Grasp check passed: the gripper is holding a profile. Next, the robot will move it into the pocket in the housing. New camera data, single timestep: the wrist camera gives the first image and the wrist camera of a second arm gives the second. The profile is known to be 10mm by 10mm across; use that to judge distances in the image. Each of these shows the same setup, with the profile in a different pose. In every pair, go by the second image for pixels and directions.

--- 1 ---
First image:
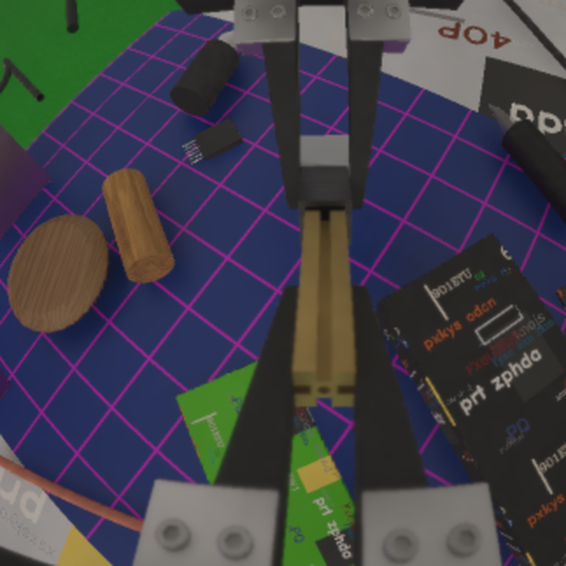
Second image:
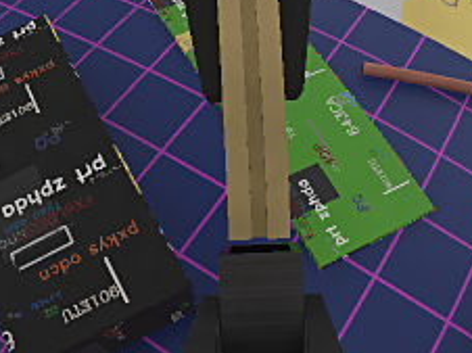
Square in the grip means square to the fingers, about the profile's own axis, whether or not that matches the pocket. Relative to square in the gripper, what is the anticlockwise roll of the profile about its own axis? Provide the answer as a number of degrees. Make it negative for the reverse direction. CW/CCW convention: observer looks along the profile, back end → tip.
0
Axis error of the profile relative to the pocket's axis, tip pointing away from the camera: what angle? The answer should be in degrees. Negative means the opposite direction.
0
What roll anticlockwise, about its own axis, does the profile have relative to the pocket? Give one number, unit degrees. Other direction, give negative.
0
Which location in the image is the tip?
[259, 235]

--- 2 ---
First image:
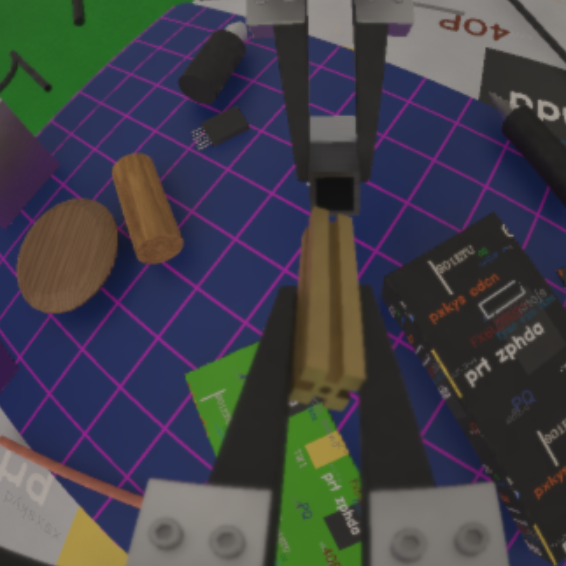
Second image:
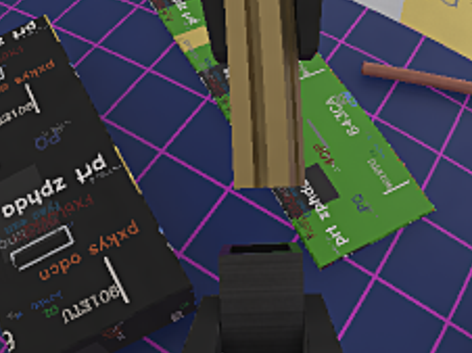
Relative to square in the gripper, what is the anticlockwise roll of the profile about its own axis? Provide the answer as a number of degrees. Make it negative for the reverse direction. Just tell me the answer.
-21
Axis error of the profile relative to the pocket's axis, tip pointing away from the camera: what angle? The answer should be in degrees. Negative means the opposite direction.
0
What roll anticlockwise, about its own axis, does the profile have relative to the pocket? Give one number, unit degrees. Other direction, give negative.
-21
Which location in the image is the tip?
[271, 186]

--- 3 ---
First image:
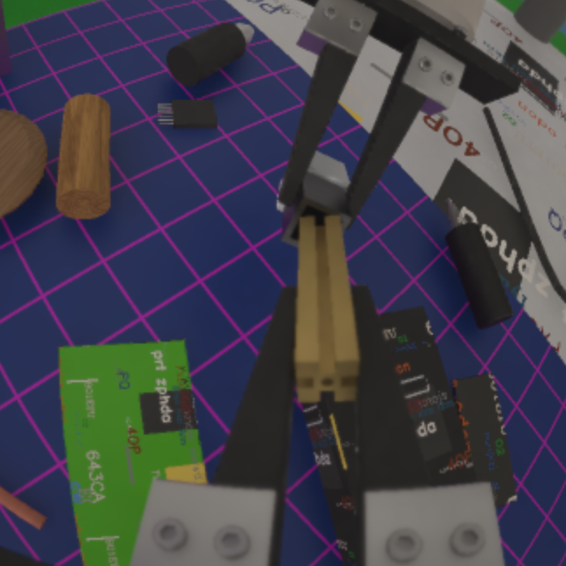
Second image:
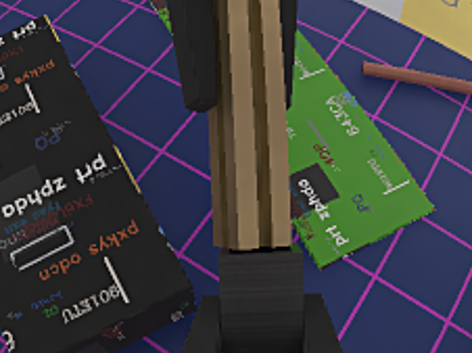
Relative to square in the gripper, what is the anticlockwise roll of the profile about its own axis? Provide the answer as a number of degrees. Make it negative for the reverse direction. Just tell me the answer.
0
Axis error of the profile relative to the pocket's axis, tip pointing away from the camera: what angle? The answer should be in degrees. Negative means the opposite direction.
-2
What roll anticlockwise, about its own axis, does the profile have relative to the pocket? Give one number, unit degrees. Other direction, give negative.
29
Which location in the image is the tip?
[251, 245]
